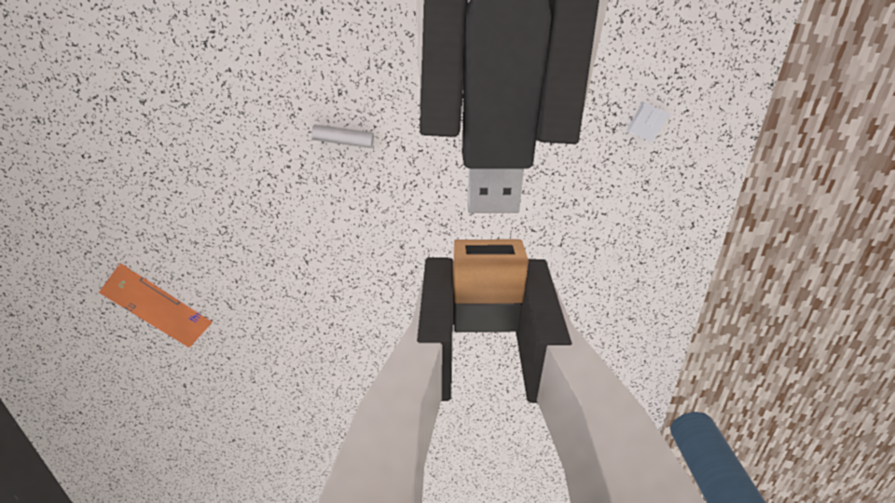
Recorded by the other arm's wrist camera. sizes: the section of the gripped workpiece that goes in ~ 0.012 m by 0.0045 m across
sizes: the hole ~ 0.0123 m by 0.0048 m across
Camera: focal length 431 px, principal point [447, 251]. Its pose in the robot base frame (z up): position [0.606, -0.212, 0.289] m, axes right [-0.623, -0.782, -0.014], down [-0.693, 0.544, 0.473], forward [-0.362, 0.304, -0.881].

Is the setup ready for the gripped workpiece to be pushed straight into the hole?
Yes. It's lined up and straight, so guide it straight in.

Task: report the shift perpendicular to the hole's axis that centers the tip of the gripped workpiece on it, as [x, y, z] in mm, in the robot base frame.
[0.0, 0.0, 0.1]

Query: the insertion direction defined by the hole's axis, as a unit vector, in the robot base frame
[-0.77, 0.63, -0.07]

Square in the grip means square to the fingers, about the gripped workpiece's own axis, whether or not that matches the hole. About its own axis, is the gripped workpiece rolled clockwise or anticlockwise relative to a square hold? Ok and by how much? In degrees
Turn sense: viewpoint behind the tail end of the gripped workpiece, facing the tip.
anticlockwise, 5°

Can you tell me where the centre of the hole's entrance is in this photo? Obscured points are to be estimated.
[489, 249]

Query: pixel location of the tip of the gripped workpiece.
[492, 209]

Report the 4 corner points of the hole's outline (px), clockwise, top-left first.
[465, 244], [512, 244], [515, 254], [466, 254]

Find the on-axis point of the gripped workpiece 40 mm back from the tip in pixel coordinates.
[506, 18]

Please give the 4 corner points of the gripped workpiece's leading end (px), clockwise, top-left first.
[466, 205], [516, 205], [519, 213], [468, 213]

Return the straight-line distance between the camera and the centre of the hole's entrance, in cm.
10.9 cm

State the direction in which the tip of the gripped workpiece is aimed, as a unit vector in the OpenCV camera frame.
[-0.01, 0.85, 0.53]

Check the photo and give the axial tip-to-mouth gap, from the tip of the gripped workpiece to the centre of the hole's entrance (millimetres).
11.2 mm

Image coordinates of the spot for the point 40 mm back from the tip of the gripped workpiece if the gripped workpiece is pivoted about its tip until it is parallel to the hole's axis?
[506, 18]

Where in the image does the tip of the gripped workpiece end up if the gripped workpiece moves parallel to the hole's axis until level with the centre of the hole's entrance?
[489, 249]
